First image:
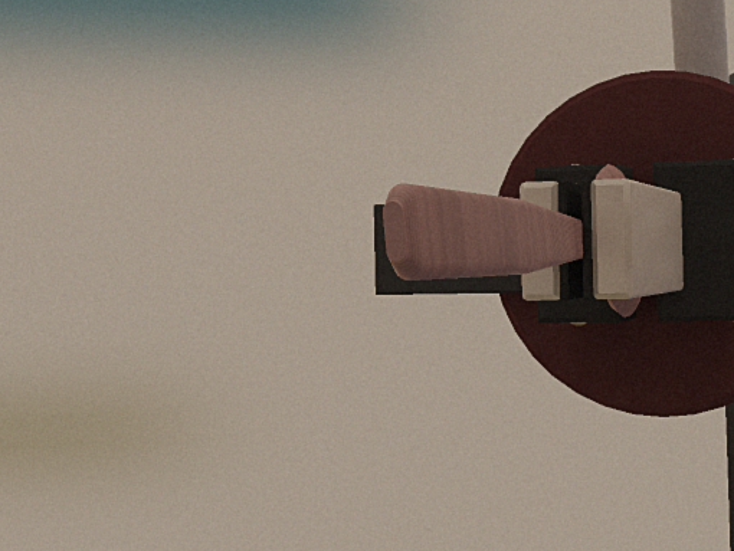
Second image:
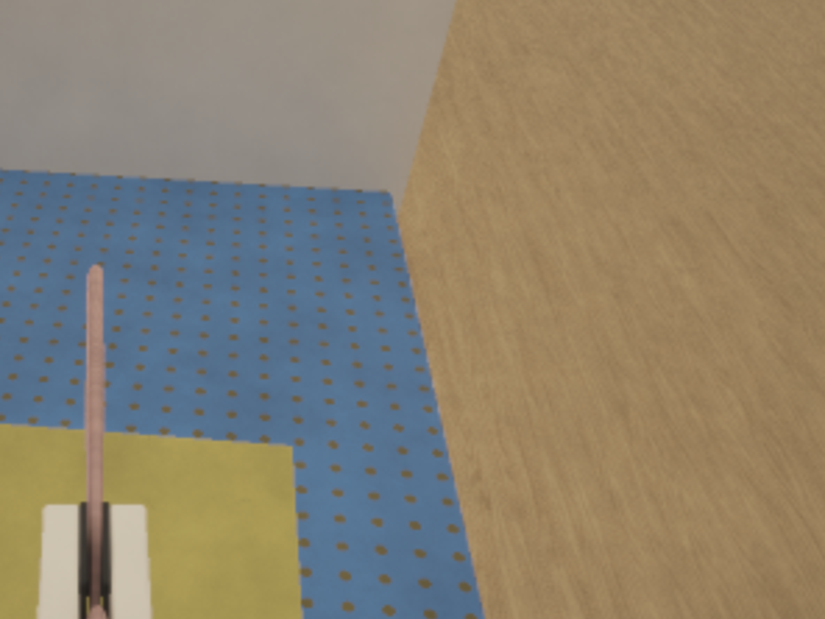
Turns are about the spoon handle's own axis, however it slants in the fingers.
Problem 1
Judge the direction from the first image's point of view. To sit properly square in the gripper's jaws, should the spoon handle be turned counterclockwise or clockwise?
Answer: Clockwise
